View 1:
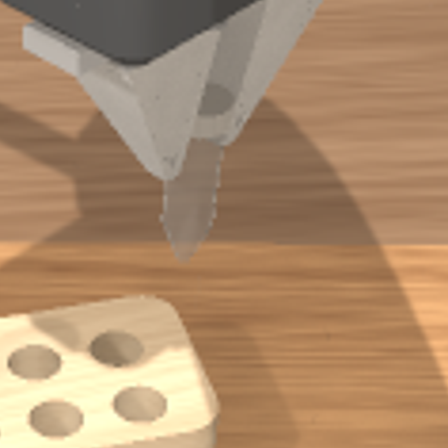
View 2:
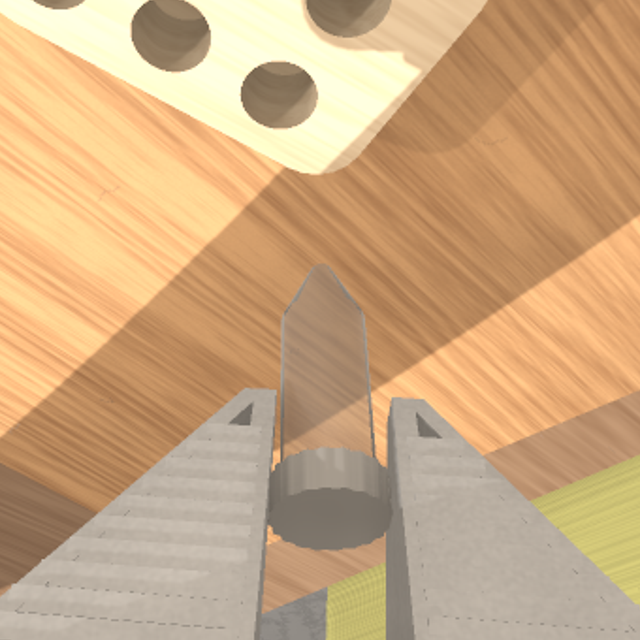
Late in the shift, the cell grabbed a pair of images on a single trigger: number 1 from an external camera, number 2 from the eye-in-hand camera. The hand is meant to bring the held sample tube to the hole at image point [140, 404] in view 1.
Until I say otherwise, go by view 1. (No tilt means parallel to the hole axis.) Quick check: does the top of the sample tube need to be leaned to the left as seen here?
Yes.
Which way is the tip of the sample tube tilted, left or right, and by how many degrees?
Left, 2.2 degrees
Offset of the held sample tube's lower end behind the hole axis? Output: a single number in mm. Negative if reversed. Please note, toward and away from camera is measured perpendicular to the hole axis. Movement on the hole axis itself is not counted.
5.0
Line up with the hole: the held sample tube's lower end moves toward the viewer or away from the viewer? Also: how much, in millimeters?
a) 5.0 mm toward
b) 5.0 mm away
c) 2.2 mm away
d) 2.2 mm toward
a
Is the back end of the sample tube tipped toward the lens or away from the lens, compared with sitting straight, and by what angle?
Away from the lens, 2.1°
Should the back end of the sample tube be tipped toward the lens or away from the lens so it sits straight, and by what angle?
Toward the lens, 2.1°
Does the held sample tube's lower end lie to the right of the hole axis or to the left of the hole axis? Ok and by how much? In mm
8.5 mm right
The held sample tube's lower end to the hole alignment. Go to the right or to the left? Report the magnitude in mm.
8.5 mm left
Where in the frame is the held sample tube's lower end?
(182, 258)
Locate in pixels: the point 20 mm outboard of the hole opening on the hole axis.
(143, 345)
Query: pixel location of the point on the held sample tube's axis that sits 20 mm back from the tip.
(191, 189)
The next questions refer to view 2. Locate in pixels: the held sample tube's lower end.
(321, 270)
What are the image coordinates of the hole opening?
(279, 96)
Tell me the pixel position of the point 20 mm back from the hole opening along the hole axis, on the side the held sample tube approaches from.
(272, 160)
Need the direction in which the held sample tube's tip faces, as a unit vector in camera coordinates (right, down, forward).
[0.03, -0.75, 0.66]
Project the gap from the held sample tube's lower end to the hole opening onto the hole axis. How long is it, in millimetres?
44.0 mm
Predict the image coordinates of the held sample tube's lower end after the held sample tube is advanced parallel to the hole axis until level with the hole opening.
(327, 112)
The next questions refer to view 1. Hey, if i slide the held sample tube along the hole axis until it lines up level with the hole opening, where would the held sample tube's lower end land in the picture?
(172, 393)
